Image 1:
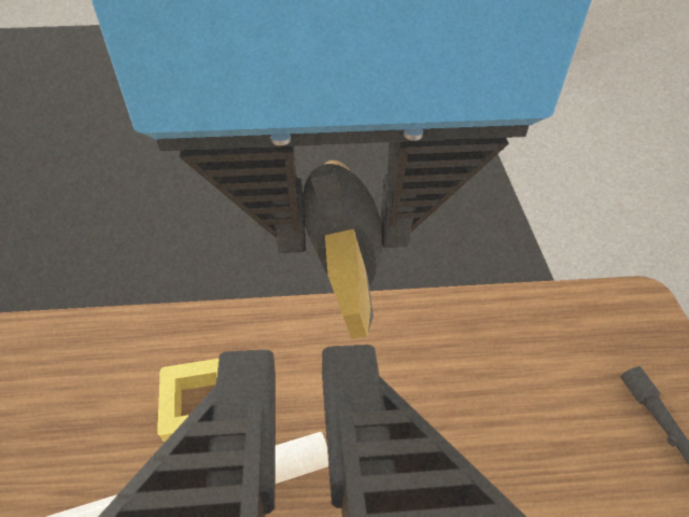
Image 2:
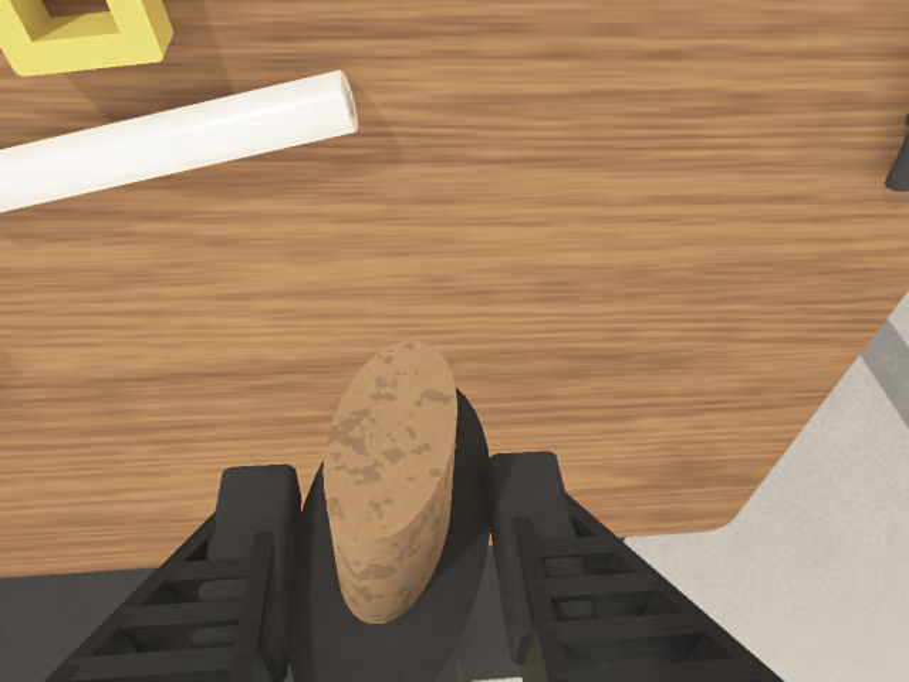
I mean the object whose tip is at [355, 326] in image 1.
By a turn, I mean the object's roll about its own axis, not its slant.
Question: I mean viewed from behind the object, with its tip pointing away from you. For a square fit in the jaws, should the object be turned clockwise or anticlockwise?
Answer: Anticlockwise

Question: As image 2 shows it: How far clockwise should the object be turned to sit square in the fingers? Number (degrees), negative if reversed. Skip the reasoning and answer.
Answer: -13

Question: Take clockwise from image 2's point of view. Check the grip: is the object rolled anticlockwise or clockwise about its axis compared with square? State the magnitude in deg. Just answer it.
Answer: Clockwise, 13 degrees

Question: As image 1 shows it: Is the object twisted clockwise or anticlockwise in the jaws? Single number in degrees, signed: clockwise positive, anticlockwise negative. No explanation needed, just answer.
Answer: -13
